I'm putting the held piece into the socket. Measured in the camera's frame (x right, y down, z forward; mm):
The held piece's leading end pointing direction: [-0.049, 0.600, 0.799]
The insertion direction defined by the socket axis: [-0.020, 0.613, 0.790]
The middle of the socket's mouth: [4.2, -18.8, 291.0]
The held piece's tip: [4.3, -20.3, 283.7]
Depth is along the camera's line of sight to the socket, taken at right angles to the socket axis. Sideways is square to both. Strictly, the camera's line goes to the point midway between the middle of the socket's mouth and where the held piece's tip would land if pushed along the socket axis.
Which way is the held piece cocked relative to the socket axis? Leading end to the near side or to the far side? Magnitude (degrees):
far side, 1°
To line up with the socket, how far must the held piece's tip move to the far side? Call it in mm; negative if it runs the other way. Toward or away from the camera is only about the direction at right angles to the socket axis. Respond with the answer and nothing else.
3
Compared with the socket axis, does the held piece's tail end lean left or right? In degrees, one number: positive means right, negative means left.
2
